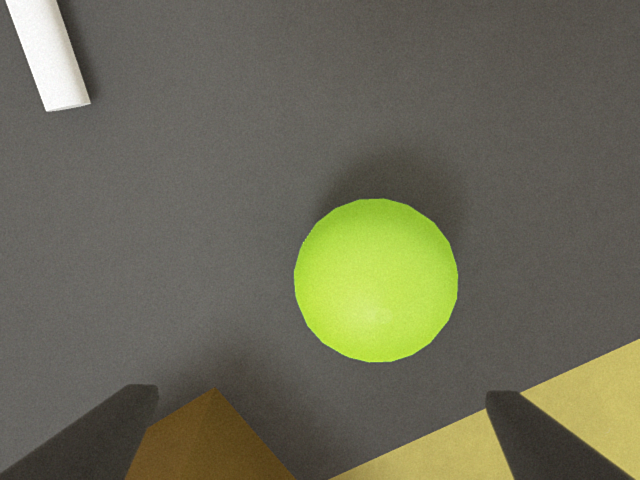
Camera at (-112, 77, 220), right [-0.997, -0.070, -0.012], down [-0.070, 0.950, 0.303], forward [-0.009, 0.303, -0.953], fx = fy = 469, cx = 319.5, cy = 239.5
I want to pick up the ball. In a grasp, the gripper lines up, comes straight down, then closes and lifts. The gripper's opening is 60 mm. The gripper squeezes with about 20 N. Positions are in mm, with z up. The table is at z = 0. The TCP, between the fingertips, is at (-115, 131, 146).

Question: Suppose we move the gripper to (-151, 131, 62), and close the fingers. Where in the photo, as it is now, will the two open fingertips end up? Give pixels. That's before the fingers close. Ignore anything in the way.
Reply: (338, 255) and (507, 257)

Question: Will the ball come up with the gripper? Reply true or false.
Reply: false
